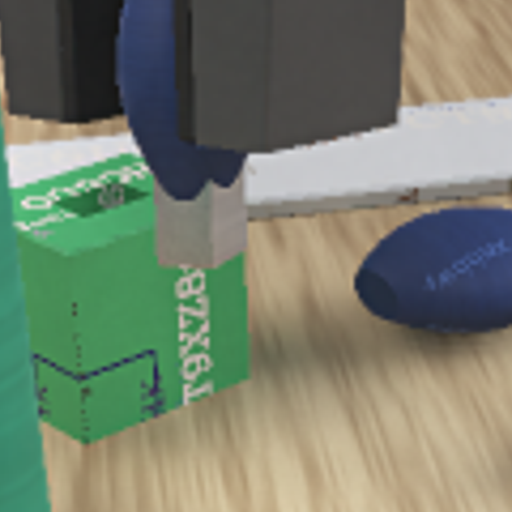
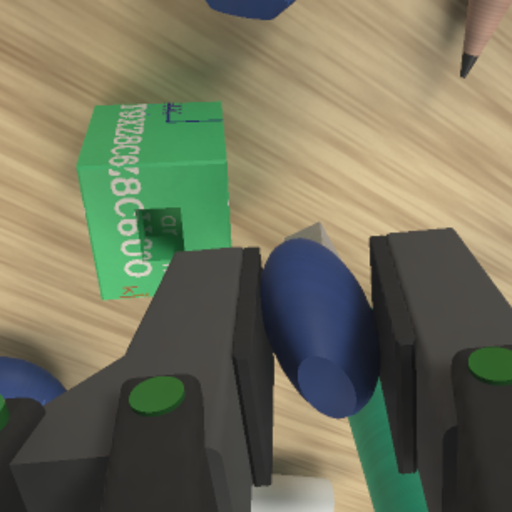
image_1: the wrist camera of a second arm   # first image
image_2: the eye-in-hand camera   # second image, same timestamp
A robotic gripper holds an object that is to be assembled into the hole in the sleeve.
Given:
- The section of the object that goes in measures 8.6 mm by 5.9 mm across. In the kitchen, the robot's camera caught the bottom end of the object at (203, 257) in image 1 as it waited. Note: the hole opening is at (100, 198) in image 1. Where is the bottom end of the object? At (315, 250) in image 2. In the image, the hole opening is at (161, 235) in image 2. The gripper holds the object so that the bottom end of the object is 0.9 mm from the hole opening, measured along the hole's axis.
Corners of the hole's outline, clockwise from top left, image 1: (49, 202), (116, 180), (151, 195), (83, 217)
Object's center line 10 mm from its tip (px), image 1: (199, 157)
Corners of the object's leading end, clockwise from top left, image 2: (286, 237), (319, 221), (343, 263), (310, 278)
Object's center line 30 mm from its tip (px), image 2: (326, 375)
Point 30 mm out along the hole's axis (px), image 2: (150, 383)
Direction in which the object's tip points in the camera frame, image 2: [-0.04, -0.46, 0.89]
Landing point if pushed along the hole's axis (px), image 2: (314, 247)
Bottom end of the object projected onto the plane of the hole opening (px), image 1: (203, 266)
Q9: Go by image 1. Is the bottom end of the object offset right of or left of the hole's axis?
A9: Right
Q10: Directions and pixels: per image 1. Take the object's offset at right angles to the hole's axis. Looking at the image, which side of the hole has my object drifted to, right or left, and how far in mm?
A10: Right, 10.1 mm
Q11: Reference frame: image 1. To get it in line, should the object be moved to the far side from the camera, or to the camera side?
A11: To the far side from the camera, 20.6 mm.
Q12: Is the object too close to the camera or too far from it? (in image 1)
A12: Too close
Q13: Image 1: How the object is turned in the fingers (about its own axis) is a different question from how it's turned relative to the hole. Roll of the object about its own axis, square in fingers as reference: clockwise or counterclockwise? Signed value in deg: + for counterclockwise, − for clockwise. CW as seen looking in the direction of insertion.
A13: 22.6
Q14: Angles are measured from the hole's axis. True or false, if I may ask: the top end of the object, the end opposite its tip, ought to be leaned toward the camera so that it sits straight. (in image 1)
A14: True
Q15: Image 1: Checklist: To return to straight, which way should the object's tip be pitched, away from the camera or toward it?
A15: The tip should be pitched 8.9° away from the camera.
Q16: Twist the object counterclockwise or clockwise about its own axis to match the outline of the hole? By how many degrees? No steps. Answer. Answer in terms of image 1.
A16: Clockwise, 27.9°
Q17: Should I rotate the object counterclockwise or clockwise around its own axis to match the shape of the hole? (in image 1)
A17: Clockwise
